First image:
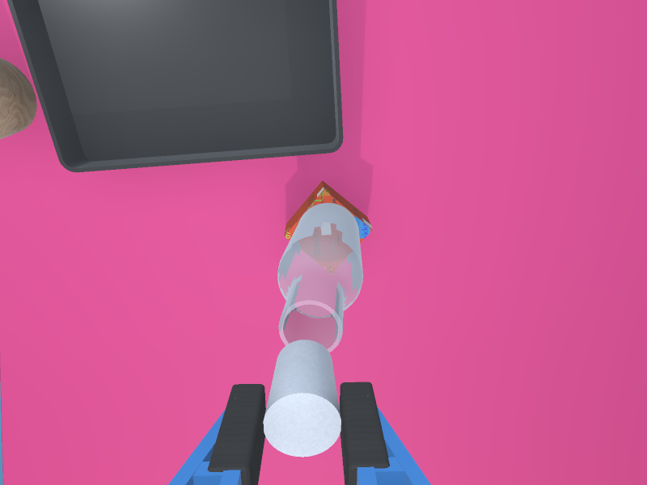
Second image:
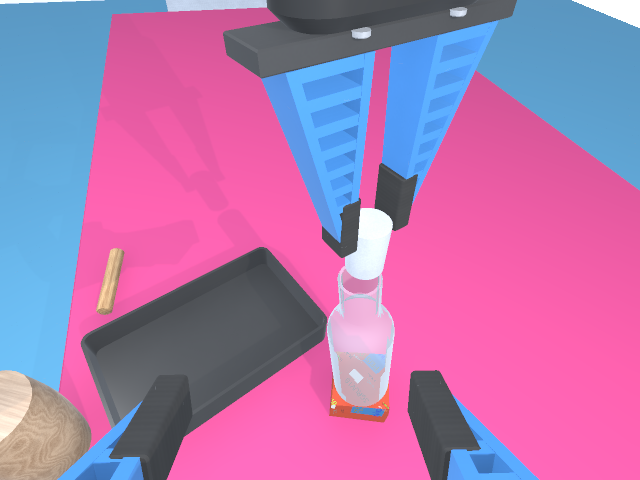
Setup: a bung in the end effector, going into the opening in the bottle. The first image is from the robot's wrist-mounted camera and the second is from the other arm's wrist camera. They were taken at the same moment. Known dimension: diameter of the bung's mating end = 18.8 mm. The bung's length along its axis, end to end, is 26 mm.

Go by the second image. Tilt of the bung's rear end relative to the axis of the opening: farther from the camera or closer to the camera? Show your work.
Leading end at [364, 265]
20 mm back along its center line: [367, 233]
If it were straight, that would be at [364, 235]
The difference has a component of 1.8 px farther from the camera
At about 1.69 px/mm, that's 1.8 / 1.69 = 1.1 mm
Its rear end leans asin(1.1 / 20) = 3° that way, so its leading end points closer to the camera
Answer: farther
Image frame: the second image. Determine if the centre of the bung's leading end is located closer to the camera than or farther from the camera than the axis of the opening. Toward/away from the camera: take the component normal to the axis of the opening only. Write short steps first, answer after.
The second image: leading end at [364, 265], opening at [360, 278]
The first image: leading end at [304, 364], opening at [310, 329]
Let g be the gap along the axis, d the offset away from the second image's camera, and s the offset to the right in the second image
s ≈ 2.0 mm
In the second image it looks 6.1 mm out along the axis: 0.6 g + 0.8 d - 0.01 s = 6.1
In the first image it looks 10.9 mm out along the axis: 0.5 g - 0.76 d + 0.41 s = 10.9
Solving: g = 14.9 mm, d = -3.5 mm
Answer: closer
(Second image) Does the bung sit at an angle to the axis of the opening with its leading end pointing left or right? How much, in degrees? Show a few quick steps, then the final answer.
Leading end at [364, 265]
20 mm back along its center line: [367, 233]
If it were straight, that would be at [364, 235]
The difference has a component of 3.2 px right
At about 2.35 px/mm, that's 3.2 / 2.35 = 1.4 mm
Its rear end leans asin(1.4 / 20) = 4° that way, so its leading end points left
Answer: left, 4 degrees
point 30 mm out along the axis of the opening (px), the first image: [300, 384]
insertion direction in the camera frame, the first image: [0.06, -0.30, 0.95]
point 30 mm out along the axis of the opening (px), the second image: [359, 237]
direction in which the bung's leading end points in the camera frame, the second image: [0.01, 0.72, 0.70]
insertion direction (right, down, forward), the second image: [0.08, 0.68, 0.73]
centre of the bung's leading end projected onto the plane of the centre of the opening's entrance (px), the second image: [364, 284]
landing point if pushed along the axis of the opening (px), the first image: [308, 339]
